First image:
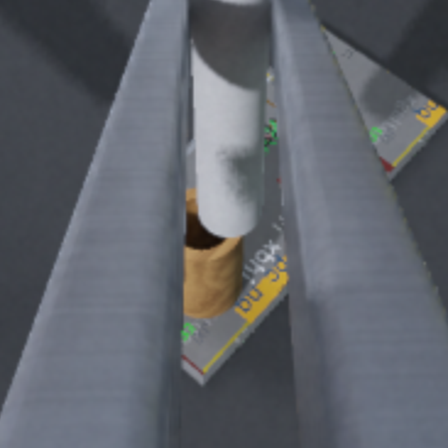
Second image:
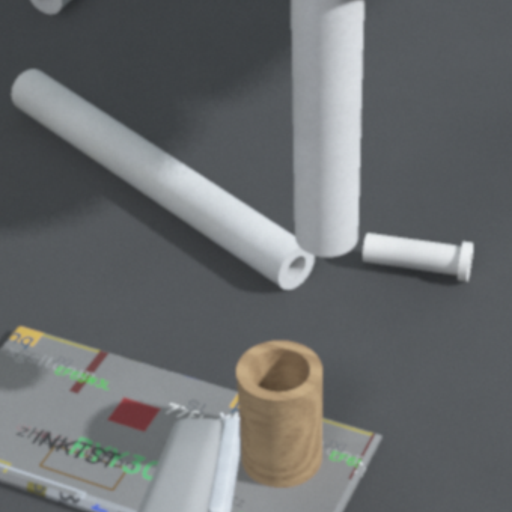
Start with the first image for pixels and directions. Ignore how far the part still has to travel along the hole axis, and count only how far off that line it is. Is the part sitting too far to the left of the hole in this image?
No
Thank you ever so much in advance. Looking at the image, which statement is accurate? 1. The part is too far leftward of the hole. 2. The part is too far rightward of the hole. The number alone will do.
2
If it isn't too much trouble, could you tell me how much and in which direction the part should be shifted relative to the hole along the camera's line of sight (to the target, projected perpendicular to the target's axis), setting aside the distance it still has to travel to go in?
10.4 mm away from the camera
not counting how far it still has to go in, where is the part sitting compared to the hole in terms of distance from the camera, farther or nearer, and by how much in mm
nearer, 10.4 mm
